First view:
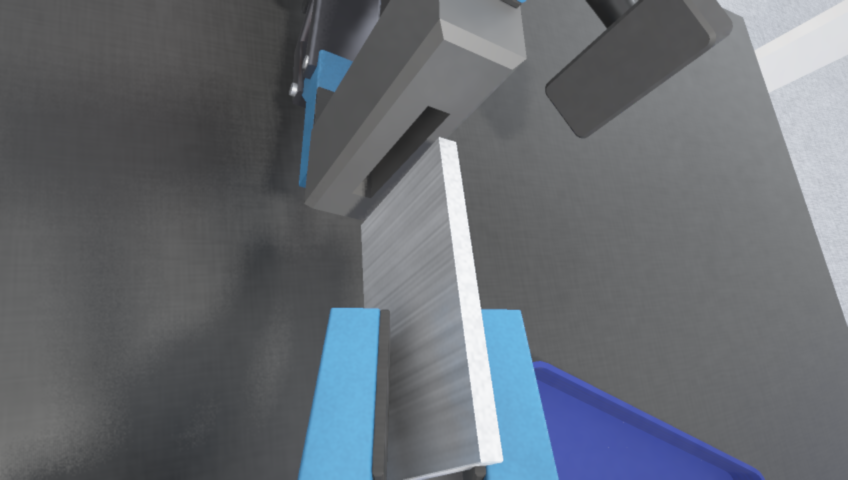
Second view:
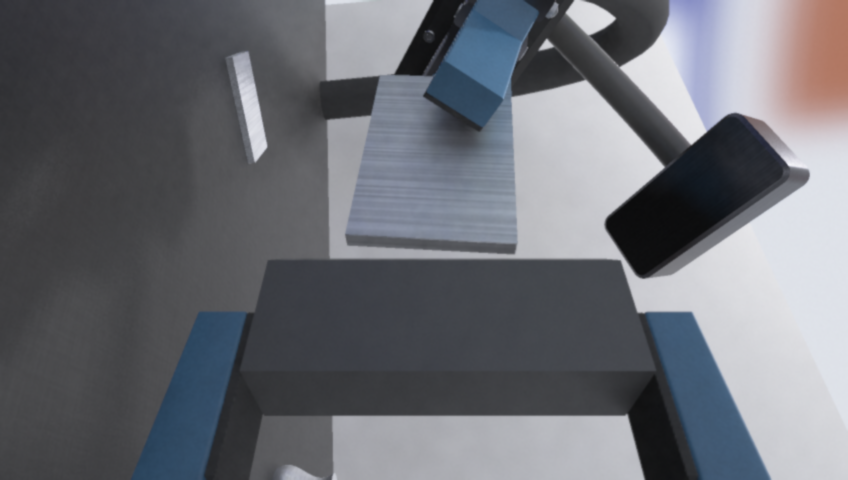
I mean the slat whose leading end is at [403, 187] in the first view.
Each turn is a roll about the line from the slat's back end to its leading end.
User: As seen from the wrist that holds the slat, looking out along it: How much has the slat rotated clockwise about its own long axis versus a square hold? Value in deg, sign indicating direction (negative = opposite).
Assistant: 28

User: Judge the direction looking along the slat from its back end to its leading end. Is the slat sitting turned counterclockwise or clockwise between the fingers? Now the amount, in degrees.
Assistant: Clockwise, 28°

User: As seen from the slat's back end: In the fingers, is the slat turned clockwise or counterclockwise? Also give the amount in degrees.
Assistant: Clockwise, 28°

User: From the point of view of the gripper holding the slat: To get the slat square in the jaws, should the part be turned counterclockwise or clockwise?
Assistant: Counterclockwise

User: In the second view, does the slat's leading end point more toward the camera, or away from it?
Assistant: Toward
